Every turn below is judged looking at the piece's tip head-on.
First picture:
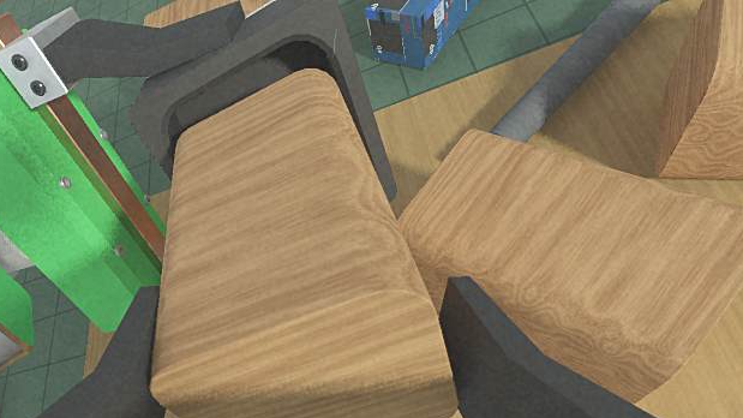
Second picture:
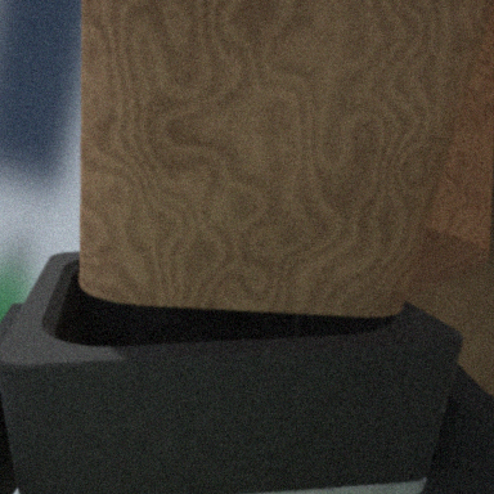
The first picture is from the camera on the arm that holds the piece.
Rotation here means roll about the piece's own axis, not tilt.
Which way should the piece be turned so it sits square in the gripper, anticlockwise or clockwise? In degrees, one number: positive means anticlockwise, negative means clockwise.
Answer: 24
